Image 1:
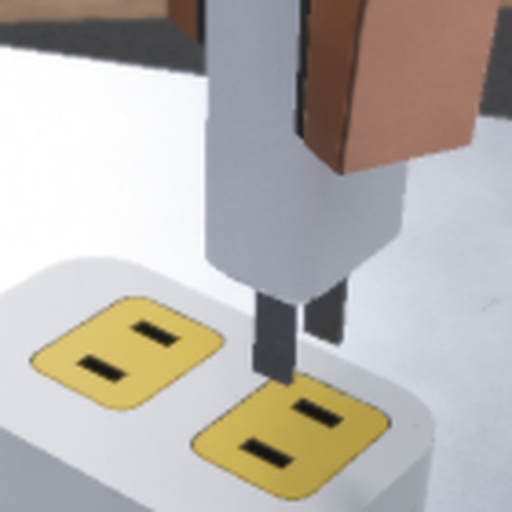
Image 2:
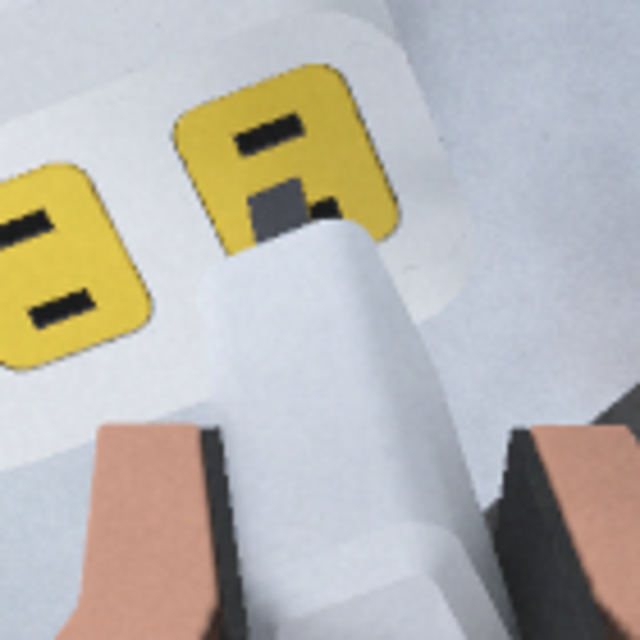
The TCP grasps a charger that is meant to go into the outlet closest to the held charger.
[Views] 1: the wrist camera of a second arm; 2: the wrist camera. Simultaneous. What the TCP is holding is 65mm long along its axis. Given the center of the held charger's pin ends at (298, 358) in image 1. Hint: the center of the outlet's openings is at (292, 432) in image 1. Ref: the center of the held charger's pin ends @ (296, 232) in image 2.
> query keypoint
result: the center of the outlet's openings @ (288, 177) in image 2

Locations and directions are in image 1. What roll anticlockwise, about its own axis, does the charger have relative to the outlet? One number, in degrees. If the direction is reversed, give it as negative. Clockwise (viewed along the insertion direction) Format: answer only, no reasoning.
2
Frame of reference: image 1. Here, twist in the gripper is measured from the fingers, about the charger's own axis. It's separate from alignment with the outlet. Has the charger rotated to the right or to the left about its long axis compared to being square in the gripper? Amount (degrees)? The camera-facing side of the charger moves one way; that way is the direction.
27° right
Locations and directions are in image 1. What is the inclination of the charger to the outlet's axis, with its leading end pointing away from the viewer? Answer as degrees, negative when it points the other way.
0
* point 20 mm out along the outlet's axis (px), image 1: (298, 322)
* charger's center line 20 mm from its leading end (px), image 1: (305, 238)
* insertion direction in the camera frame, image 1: [-0.07, 0.74, 0.67]
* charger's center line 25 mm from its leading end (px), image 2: (328, 372)
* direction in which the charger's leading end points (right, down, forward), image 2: [-0.01, -0.42, 0.91]
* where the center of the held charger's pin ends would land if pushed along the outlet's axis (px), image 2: (282, 171)
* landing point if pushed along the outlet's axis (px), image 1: (294, 428)
